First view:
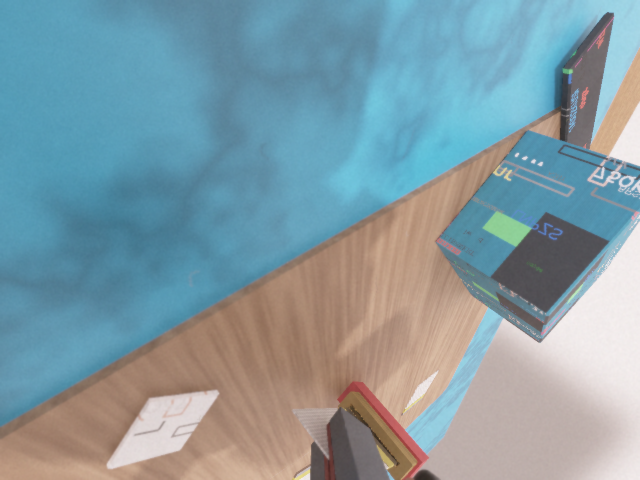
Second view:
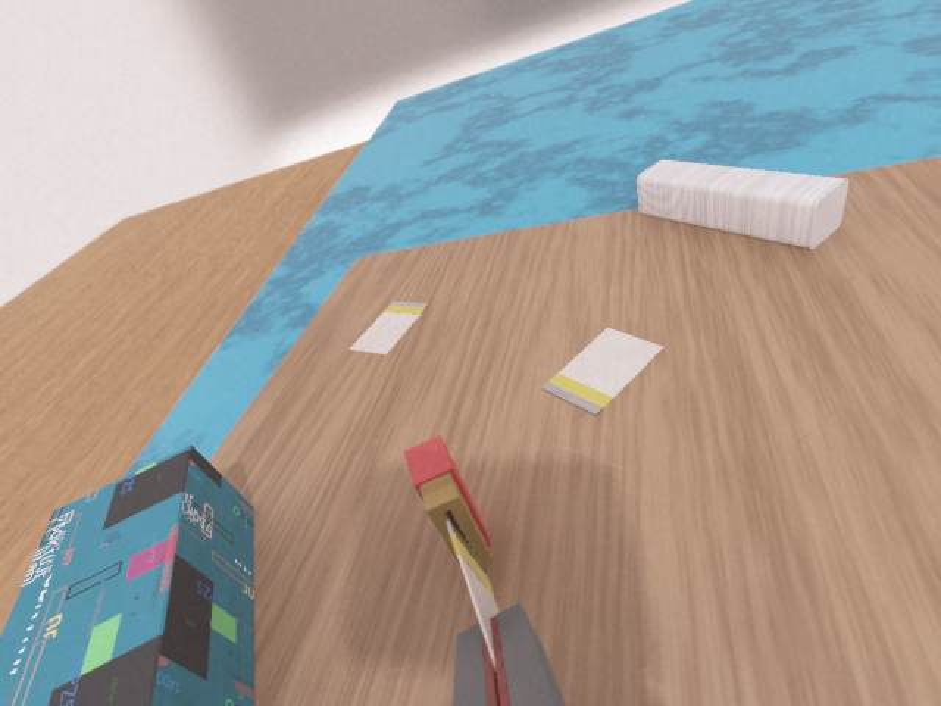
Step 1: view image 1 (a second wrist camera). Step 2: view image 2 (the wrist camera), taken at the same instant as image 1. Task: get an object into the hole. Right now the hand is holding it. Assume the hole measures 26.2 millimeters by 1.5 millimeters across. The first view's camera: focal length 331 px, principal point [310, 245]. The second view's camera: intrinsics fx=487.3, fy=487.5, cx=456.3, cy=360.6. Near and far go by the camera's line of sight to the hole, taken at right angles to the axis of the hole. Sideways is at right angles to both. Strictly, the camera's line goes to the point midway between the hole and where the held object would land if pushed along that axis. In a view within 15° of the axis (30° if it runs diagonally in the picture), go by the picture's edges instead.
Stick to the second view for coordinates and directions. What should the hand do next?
Twist the object 4 degrees clockwise, as seen from its rear end. Then push it straight in.
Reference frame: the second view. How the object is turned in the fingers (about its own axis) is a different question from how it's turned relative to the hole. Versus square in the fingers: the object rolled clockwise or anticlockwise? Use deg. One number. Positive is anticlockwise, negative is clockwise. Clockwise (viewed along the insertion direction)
0
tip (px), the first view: [370, 434]
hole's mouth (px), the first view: [372, 433]
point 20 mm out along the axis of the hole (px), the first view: [352, 438]
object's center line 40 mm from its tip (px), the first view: [321, 444]
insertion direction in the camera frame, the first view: [0.48, 0.37, 0.79]
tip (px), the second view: [465, 544]
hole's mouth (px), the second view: [462, 539]
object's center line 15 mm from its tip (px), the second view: [484, 597]
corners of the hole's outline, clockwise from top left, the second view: [444, 513], [449, 510], [478, 561], [474, 564]
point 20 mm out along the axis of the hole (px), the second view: [487, 610]
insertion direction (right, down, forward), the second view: [-0.28, -0.54, 0.79]
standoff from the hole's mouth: 1.8 mm
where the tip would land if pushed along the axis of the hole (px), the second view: [463, 538]
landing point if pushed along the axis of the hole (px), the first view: [371, 433]
